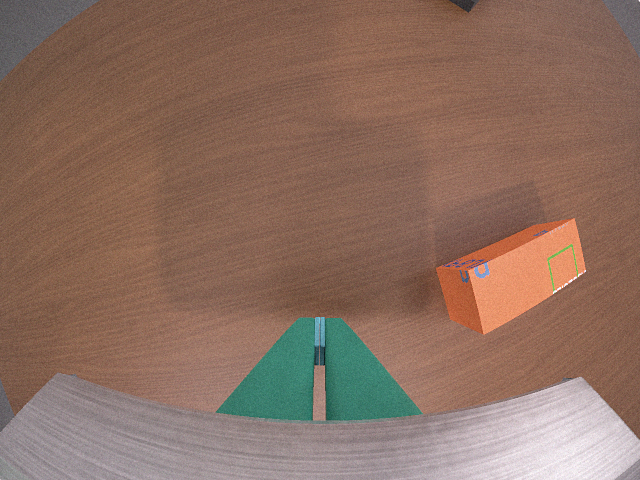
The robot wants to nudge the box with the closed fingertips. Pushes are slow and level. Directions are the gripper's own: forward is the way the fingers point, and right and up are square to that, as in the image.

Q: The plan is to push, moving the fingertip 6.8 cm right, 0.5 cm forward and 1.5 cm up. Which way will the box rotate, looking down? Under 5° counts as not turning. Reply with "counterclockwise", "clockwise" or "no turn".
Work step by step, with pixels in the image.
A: The push goes from [319, 326] to [468, 286].
In the image, it goes mostly right.
The center of mass is at [515, 270].
The push's line passes through the center of mass.
Pushing right, through the center of mass, slides it with almost no turn.
Answer: no turn

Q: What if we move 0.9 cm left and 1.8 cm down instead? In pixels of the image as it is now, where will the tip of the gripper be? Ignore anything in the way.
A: [299, 359]

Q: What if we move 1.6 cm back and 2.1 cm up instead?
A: [320, 298]

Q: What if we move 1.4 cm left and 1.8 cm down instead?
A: [288, 357]

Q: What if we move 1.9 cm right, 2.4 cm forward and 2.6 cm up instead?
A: [361, 252]
